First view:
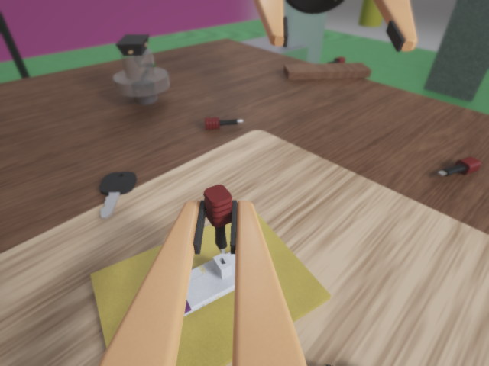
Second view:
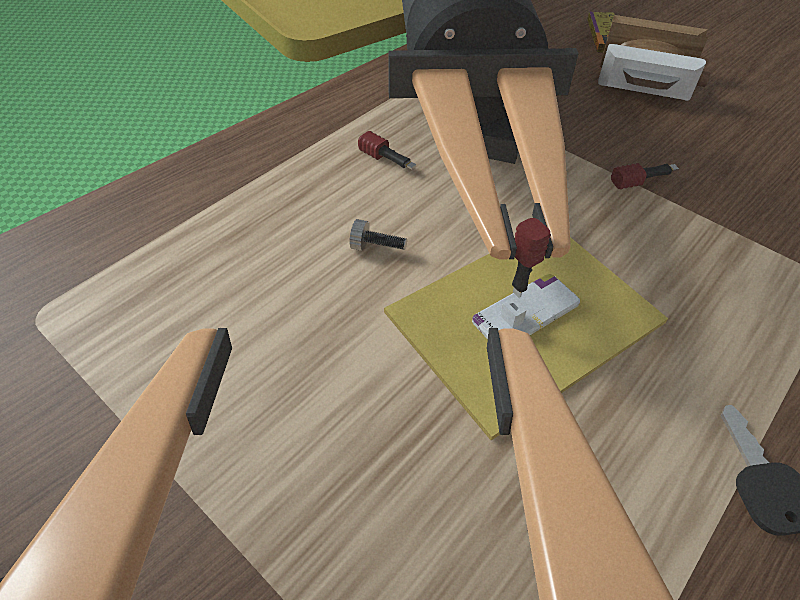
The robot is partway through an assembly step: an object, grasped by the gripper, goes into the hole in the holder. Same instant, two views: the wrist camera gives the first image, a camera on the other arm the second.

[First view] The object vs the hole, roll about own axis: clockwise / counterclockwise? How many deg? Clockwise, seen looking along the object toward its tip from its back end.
Hard to tell from this view: probably between 11° clockwise and 18° counterclockwise. A closer look or another angle would help.
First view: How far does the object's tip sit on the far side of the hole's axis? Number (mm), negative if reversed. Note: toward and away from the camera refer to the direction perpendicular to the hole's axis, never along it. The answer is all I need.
0.0
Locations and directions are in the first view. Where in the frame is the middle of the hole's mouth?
[222, 261]
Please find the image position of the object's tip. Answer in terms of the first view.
[221, 251]
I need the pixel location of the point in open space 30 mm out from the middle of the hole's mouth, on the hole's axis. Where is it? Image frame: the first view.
[219, 217]
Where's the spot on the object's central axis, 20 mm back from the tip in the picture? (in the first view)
[219, 221]
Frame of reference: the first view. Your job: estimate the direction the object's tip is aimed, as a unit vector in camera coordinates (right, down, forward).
[0.00, 0.78, 0.62]
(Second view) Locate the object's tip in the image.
[517, 294]
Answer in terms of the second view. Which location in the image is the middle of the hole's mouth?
[514, 306]
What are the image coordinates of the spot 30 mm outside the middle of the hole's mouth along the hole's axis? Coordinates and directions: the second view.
[527, 255]
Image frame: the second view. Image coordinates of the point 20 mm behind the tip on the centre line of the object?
[526, 260]
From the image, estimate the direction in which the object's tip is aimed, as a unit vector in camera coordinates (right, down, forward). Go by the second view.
[-0.02, 0.64, 0.77]
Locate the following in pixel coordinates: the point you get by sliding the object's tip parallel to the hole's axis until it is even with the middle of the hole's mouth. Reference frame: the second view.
[514, 306]
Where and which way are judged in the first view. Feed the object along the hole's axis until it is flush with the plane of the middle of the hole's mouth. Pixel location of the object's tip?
[222, 261]
